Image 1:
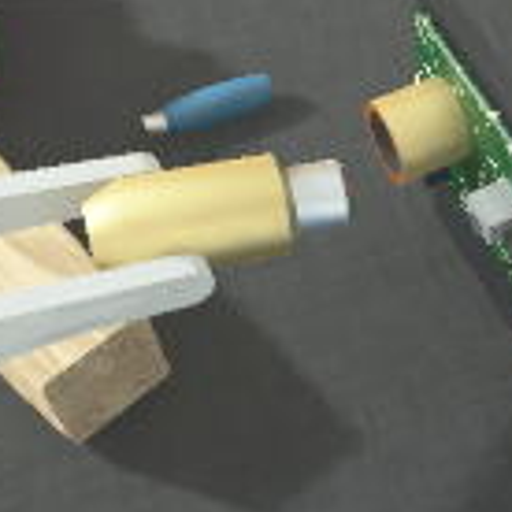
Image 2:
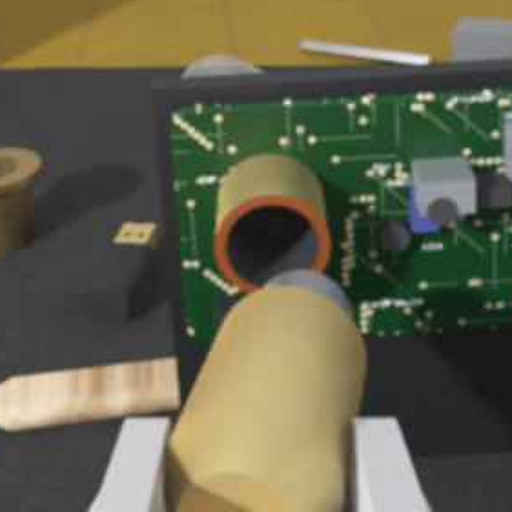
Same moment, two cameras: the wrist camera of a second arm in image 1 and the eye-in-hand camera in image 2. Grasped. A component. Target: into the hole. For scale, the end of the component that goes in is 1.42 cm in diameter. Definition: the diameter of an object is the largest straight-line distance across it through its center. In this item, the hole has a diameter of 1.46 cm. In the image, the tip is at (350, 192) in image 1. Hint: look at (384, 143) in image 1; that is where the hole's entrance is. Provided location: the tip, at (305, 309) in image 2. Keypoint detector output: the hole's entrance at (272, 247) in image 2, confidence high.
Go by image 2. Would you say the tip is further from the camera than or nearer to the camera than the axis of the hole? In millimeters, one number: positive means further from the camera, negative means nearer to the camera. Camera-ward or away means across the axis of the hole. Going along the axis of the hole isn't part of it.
4.8
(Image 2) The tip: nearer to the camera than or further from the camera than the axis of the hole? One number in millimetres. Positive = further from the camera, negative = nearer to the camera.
4.8
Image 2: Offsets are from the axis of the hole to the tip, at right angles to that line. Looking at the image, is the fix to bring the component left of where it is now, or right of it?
The fix is to bring it left.
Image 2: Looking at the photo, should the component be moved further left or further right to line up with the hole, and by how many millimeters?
Further left, 4.3 mm
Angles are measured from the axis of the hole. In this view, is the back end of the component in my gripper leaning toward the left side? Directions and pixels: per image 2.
Yes
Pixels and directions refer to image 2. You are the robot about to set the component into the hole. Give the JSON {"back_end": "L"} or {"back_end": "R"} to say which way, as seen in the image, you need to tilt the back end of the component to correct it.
{"back_end": "R"}
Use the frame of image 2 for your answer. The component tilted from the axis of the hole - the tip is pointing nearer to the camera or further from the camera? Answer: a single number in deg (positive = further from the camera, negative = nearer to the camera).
7
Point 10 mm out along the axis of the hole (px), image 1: (339, 162)
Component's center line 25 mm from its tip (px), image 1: (224, 214)
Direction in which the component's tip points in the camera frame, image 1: [0.94, -0.19, 0.28]
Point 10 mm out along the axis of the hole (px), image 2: (274, 281)
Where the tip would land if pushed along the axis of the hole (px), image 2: (302, 272)
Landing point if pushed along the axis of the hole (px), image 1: (396, 173)
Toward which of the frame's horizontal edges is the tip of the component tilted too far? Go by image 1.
Toward the bottom edge
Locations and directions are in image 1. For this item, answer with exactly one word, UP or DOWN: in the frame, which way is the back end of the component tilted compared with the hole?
UP
